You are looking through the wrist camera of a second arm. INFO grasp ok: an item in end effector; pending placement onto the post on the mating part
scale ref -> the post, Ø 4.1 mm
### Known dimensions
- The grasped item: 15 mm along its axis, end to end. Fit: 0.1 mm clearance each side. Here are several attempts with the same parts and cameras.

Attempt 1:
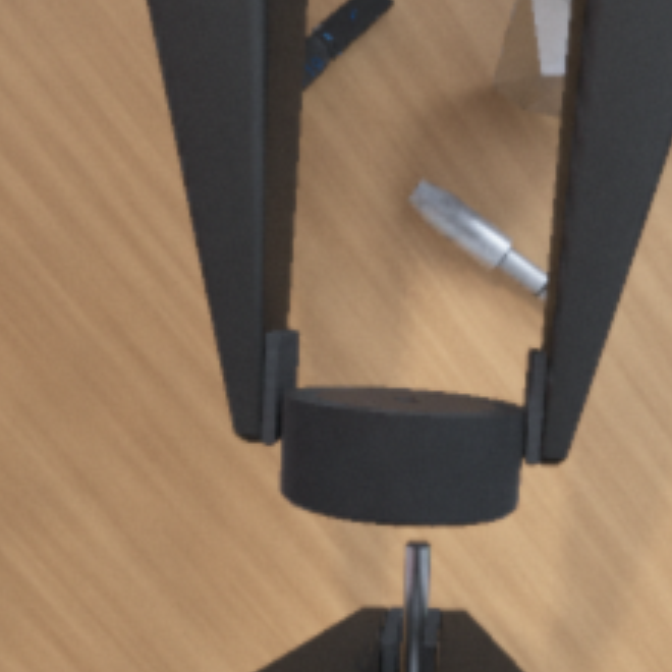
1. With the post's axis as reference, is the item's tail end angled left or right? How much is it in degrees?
right, 2°
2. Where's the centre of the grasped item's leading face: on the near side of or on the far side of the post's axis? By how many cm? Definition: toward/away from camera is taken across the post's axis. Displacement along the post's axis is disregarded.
far side, 0.30 cm
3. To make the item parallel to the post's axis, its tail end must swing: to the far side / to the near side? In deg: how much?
far side, 1°
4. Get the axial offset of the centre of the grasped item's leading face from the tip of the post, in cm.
0.56 cm

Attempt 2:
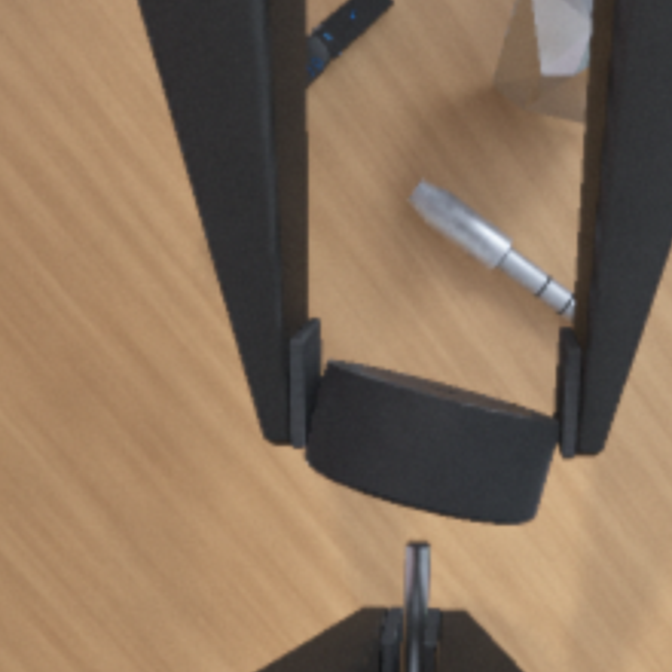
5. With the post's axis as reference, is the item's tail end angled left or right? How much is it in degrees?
right, 13°
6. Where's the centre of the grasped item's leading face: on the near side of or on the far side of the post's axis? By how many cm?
far side, 0.21 cm
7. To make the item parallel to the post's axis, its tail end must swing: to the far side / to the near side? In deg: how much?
0°
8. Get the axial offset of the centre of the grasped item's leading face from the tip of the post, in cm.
0.75 cm

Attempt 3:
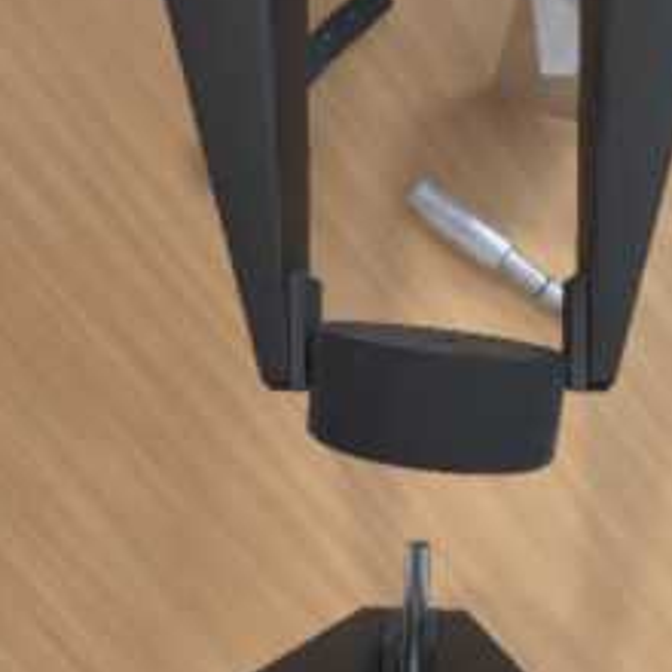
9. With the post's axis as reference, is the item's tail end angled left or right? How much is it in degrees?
right, 5°
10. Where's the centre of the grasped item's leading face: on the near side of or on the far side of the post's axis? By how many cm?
near side, 0.28 cm
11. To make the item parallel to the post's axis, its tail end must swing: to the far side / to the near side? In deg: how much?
far side, 4°
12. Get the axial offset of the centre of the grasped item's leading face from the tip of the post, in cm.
1.49 cm

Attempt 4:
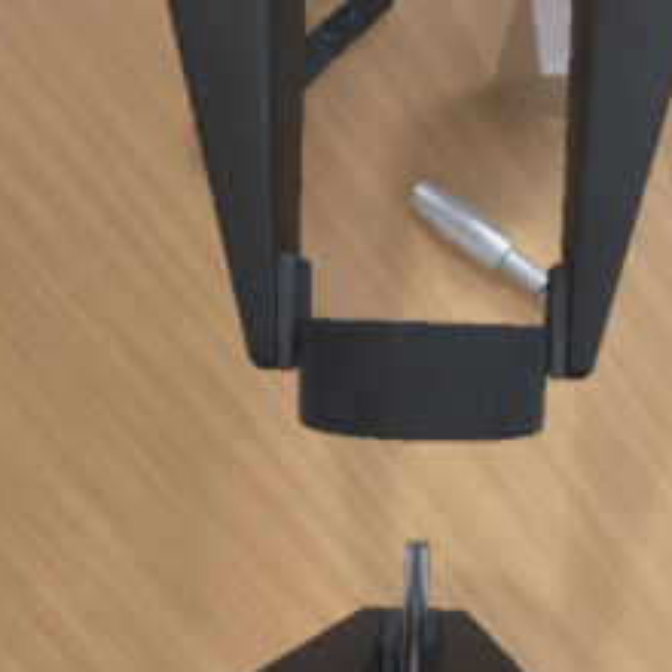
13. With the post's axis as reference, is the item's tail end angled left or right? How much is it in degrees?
0°
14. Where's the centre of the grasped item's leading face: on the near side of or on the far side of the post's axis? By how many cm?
0.00 cm
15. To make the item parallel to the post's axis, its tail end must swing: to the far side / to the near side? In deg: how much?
0°
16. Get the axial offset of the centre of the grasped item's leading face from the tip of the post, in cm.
1.72 cm

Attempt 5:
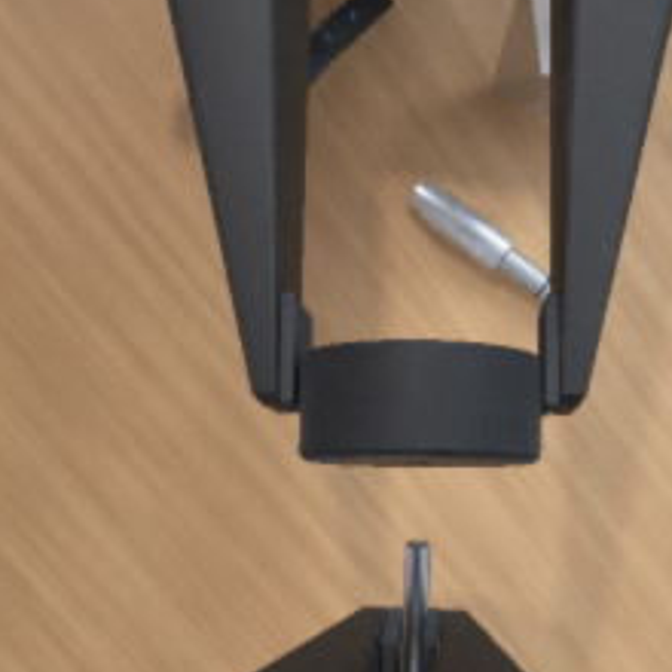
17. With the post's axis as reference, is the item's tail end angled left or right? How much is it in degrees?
left, 1°
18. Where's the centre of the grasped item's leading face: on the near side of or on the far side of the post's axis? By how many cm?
far side, 0.13 cm
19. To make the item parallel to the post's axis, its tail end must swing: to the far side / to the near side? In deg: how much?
near side, 11°
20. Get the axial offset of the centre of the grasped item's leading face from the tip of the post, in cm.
1.17 cm

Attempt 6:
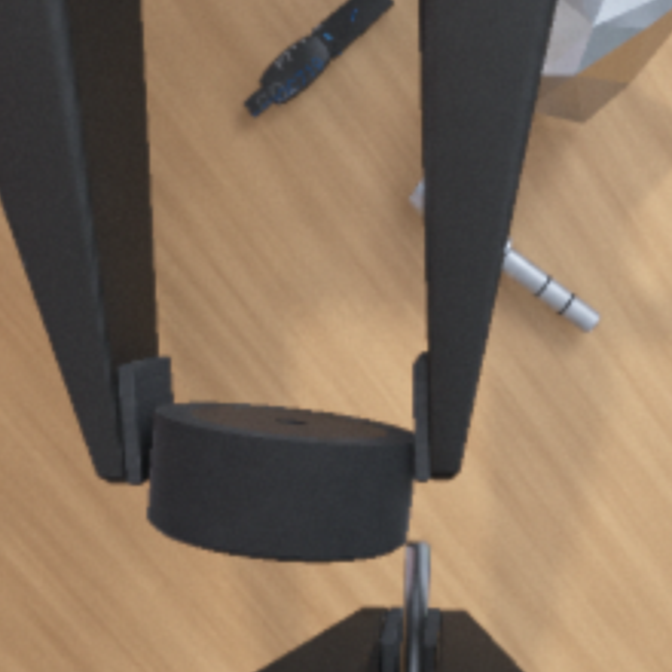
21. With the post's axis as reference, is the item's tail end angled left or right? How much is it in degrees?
right, 5°
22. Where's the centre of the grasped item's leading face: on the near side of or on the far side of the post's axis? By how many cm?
near side, 0.68 cm
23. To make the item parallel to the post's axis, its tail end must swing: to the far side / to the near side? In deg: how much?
far side, 1°
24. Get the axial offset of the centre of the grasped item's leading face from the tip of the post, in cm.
0.29 cm

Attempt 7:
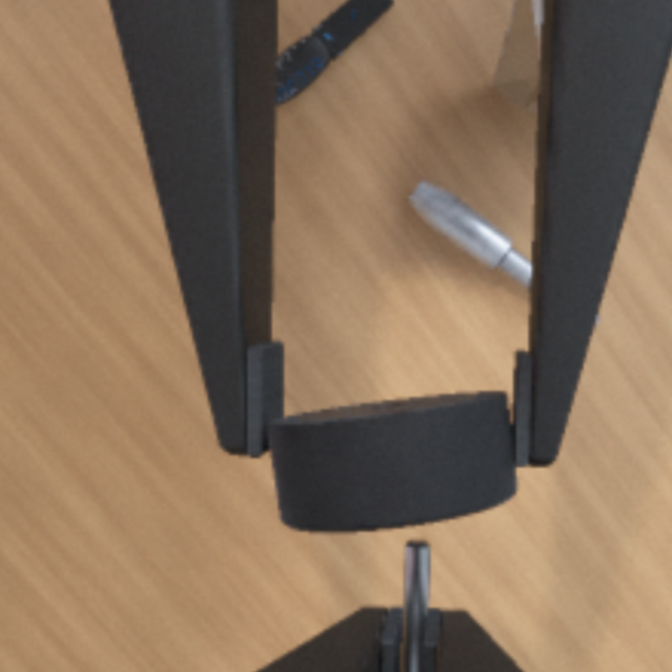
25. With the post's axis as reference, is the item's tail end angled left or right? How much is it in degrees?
left, 9°
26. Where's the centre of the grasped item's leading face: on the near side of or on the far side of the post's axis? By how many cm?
far side, 0.23 cm
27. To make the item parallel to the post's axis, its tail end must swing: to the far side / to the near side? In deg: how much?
near side, 1°
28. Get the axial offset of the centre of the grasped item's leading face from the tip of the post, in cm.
0.46 cm

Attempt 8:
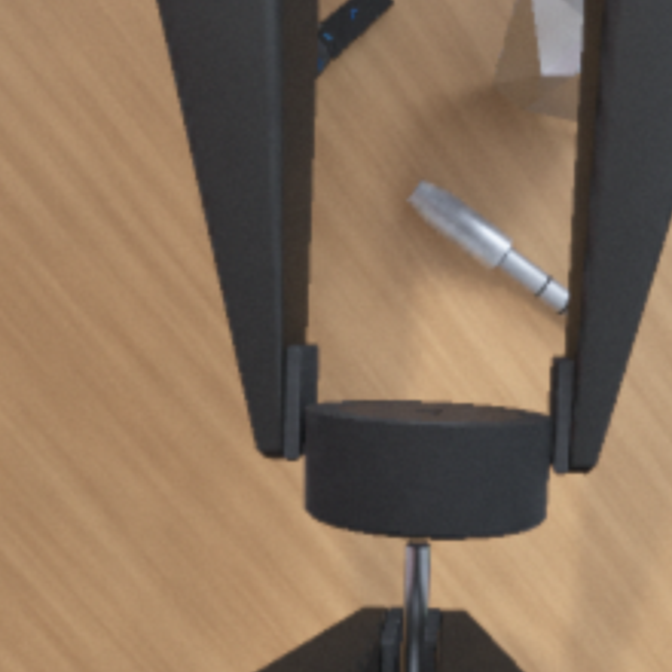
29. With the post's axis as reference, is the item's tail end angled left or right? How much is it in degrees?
right, 1°
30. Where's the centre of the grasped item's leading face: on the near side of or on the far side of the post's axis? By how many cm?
near side, 0.04 cm
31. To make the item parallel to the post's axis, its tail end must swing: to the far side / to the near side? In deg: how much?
0°
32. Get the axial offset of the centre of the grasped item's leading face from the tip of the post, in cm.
0.42 cm
